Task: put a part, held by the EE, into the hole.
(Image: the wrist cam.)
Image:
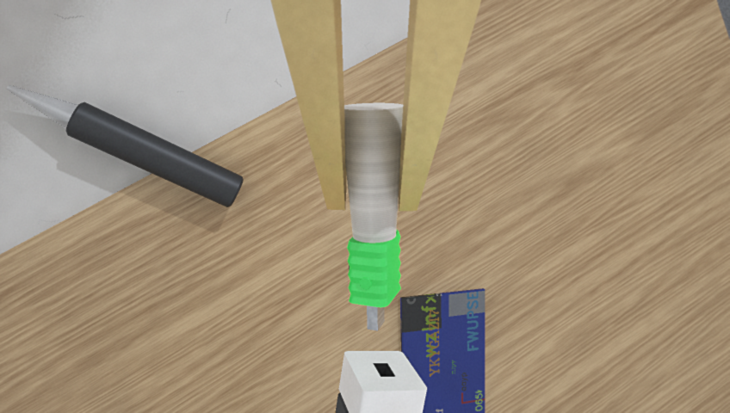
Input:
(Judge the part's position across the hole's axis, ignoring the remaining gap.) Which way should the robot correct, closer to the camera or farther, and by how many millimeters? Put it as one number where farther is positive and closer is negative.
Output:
-10.2 mm
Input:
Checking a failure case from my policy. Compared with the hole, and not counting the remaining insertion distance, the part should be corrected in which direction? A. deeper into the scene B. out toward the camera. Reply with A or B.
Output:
B
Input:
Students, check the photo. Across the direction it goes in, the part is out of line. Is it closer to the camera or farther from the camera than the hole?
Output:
Farther
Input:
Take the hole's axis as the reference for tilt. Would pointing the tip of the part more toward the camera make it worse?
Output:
No
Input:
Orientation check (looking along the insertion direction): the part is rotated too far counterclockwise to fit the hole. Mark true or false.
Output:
False
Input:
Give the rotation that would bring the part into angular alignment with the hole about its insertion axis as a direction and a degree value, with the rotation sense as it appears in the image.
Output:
anticlockwise 36.7 deg
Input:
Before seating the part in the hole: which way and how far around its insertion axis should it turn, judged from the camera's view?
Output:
counterclockwise 36.7°
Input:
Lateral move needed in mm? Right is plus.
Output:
3.3 mm
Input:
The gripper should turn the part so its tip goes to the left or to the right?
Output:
So the tip goes to the left.
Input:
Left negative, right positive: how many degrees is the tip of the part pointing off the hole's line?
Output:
9.5°
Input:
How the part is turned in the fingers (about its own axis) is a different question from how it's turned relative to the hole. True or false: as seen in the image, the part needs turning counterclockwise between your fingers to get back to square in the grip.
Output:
True
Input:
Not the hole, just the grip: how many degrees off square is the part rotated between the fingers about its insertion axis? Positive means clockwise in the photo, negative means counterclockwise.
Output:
19.6°
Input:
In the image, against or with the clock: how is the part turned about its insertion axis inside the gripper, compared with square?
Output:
with the clock
